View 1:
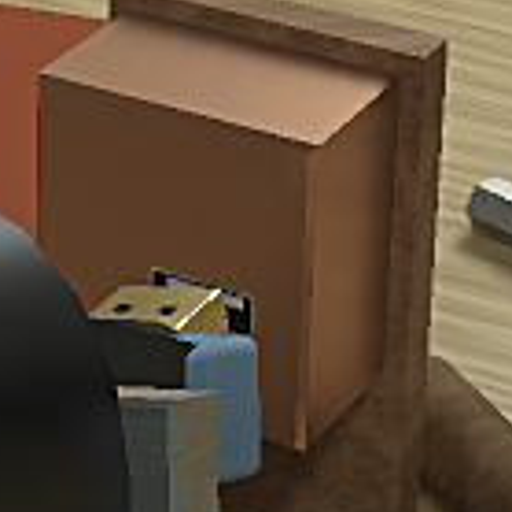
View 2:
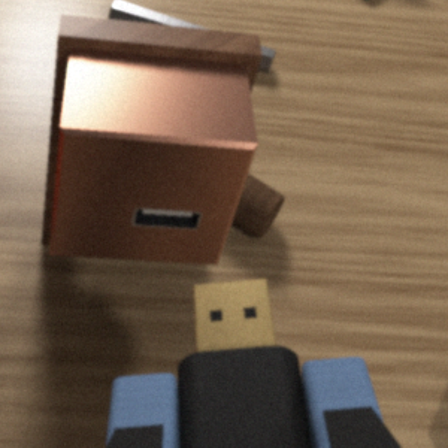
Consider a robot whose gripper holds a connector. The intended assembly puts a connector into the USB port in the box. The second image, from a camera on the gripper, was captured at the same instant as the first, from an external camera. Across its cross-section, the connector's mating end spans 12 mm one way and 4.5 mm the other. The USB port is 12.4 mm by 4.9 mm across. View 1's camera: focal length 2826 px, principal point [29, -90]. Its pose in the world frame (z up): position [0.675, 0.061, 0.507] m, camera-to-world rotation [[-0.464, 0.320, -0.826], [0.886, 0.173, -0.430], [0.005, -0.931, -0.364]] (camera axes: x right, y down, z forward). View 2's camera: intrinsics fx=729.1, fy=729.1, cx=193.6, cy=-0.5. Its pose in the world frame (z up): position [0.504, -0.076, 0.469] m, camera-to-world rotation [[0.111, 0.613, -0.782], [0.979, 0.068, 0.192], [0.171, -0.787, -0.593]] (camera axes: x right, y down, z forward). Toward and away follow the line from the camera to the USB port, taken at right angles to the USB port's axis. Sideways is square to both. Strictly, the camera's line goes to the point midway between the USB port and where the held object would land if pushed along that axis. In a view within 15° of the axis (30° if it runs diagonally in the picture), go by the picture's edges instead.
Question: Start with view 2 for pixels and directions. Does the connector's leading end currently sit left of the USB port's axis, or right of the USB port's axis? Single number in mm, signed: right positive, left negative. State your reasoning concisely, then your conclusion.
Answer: Tip at [230, 288], USB port at [167, 218]
Gap along the axis ≈ 21.6 mm
Pushed straight in, it lands at [220, 181]
Its miss has a component of 55.8 px right
Scale that way ≈ 5.25 px/mm
Offset = 55.8 / 5.25 = 10.6 mm
Answer: 10.6
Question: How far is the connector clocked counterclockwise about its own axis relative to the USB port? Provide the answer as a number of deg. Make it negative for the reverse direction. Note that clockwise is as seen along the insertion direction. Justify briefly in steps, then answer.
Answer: Across its tip, its midline runs from [194, 291] to [267, 285]
Matched to the USB port, that would run from [194, 286] to [266, 290]
So it's rolled about 15° counterclockwise
Answer: 15
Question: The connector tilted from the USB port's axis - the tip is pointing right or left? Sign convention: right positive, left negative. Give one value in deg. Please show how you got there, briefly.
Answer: Tip at [230, 288]
20 mm back along its center line: [243, 418]
If it were straight, that would be at [243, 418]
The difference has a component of 0.0 px right
At about 7.08 px/mm, that's 0.0 / 7.08 = 0.0 mm
Its tail end leans asin(0.0 / 20) = 0° that way
Answer: 0
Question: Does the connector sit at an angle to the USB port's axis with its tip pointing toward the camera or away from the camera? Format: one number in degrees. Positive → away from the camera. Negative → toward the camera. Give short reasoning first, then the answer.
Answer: If it were straight, the connector would be seen about 59° from end-on
It's seen about 59° from end-on
Its tail end leans 59 - 59 = 0°
Answer: 0
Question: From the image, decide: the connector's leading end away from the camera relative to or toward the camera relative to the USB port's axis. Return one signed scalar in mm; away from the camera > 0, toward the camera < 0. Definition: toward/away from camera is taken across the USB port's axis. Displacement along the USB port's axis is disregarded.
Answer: -10.4
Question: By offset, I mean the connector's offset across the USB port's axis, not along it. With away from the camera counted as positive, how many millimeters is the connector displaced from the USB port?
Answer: -10.4 mm
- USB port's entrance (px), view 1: [201, 303]
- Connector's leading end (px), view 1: [176, 306]
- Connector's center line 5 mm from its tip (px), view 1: [152, 327]
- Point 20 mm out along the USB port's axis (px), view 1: [112, 382]
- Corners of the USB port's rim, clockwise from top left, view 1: [153, 269], [251, 298], [249, 337], [152, 308]
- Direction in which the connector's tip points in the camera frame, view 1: [0.52, -0.31, 0.80]
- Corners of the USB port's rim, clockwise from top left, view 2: [136, 208], [200, 213], [196, 228], [133, 224]
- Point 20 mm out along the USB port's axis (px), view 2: [168, 316]
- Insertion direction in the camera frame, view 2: [-0.05, -0.61, 0.79]
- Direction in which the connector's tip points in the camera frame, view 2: [-0.05, -0.61, 0.79]
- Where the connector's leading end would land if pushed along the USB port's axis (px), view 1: [271, 222]
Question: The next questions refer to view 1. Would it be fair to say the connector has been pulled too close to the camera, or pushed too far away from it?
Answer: pulled
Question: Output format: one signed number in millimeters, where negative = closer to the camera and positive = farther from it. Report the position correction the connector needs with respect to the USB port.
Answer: 14.8
